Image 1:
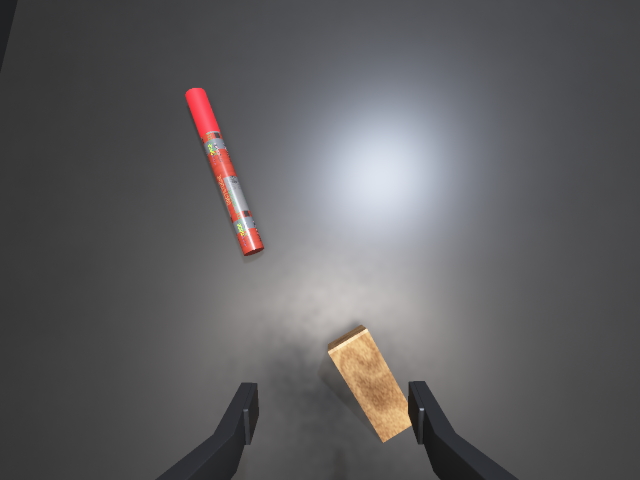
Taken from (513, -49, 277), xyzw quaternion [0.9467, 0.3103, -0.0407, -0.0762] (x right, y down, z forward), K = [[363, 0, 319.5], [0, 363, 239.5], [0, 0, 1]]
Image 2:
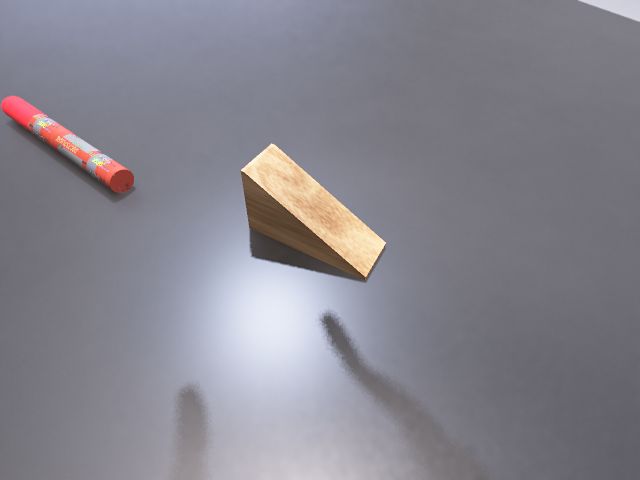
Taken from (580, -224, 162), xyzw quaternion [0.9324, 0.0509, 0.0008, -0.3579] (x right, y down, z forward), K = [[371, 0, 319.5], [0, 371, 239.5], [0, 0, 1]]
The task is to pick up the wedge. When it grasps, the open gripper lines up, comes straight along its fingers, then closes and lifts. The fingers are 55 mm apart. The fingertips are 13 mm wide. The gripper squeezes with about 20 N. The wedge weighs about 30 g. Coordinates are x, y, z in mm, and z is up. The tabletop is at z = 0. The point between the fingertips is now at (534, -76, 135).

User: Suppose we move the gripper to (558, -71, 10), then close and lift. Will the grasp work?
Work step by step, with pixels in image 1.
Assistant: Open fingertips: (325, 367) and (403, 366)
Their height above the table: 10 mm
Way in: clear.
The fingers overlap it by 23 mm from their tips.
Width at the pads: 40 mm
Once gripped, the pads press on it head-on.
Weight: about 30 g
Center of mass: (365, 371)
The pads can hold that.
Answer: Yes

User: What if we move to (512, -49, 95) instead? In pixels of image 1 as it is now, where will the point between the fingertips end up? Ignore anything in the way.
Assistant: (329, 301)

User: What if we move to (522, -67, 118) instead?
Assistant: (322, 349)
